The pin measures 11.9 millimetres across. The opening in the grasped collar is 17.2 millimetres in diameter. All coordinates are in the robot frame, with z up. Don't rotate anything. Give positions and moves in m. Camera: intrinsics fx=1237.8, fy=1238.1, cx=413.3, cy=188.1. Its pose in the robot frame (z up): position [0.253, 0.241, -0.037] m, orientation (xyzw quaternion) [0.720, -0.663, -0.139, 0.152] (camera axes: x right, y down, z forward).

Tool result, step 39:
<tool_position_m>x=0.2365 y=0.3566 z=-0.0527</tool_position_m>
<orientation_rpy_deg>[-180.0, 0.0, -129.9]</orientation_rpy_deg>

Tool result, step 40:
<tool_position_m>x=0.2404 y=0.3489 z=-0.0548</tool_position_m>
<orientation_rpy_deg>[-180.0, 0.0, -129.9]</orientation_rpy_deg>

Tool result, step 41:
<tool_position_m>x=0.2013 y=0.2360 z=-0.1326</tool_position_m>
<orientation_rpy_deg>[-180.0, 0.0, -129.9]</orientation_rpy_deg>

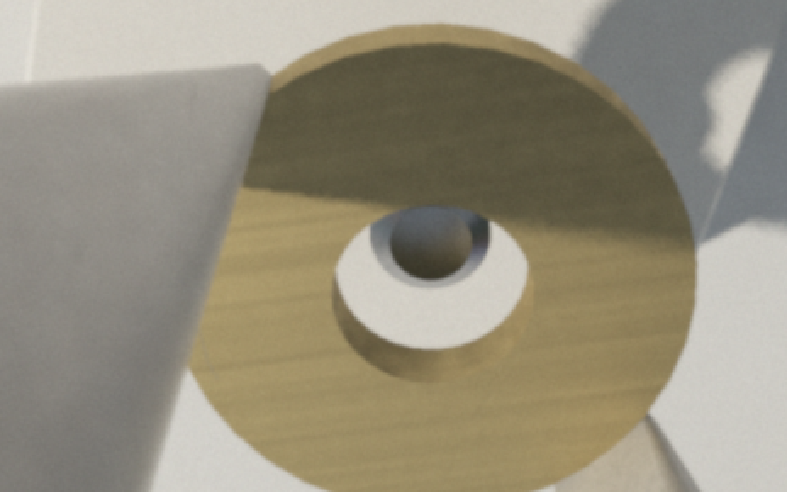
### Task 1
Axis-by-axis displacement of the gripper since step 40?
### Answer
x=-0.0391 y=-0.1129 z=-0.0778
